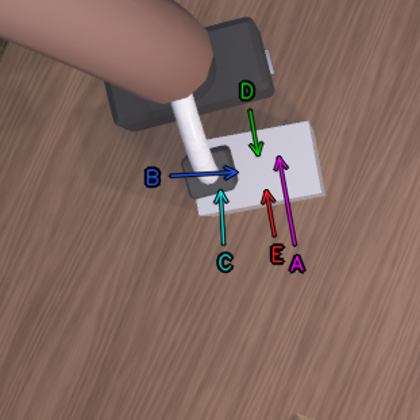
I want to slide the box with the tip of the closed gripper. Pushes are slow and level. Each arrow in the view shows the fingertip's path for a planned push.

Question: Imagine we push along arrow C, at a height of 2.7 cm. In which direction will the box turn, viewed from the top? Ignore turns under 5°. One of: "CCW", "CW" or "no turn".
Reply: CW
